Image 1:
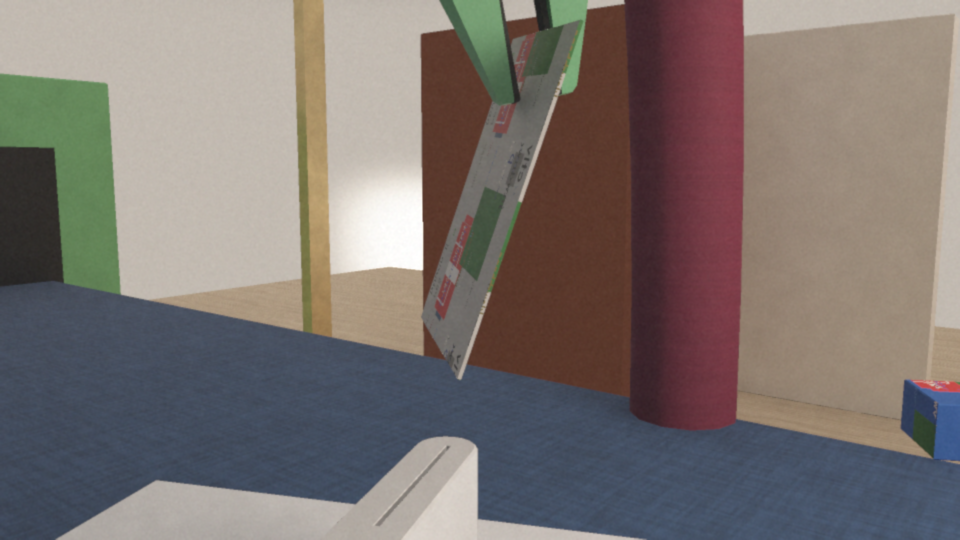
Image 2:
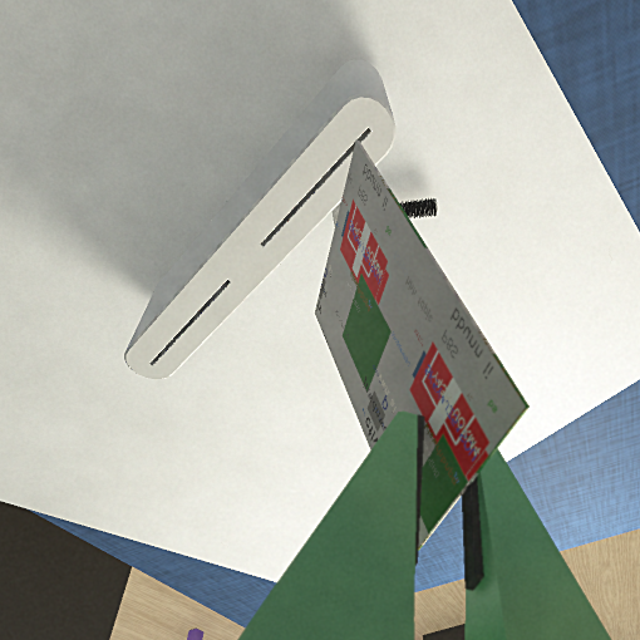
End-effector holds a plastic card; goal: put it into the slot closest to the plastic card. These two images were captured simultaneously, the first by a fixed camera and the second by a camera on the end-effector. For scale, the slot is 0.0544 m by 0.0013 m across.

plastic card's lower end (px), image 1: (438, 345)
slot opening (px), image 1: (417, 480)
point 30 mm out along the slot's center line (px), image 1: (415, 371)
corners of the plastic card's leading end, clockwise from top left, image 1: (421, 319), (424, 319), (459, 378), (455, 377)
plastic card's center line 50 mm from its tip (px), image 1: (498, 166)
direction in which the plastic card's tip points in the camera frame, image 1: [-0.32, 0.94, 0.13]
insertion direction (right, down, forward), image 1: [0.00, 0.99, 0.13]
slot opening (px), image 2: (312, 191)
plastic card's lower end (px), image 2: (333, 238)
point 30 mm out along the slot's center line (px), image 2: (309, 231)
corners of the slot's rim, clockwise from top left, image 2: (366, 130), (369, 133), (265, 245), (261, 242)
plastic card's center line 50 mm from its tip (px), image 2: (396, 364)
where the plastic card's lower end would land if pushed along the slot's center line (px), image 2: (333, 189)
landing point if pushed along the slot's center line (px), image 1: (439, 474)
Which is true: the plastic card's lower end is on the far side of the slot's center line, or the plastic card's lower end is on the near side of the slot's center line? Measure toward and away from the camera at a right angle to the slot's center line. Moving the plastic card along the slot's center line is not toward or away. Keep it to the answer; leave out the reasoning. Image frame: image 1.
far side
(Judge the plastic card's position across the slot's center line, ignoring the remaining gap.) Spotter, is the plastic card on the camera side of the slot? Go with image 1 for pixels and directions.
No
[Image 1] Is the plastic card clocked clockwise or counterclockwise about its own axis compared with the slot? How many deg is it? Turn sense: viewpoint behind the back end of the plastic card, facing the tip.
counterclockwise, 30°
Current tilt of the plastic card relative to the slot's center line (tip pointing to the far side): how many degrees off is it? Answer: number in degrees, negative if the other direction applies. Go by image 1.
2
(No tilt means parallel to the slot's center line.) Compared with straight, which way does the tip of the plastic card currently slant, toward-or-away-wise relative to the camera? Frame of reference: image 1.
Away from the camera
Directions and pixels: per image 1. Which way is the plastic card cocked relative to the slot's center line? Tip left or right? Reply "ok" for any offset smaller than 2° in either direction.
left
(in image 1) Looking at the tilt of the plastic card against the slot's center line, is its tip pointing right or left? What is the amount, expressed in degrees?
left, 18°
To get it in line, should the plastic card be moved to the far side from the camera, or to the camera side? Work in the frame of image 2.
To the far side from the camera, 2 mm.
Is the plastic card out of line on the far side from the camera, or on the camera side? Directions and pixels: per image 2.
On the camera side, 2 mm.
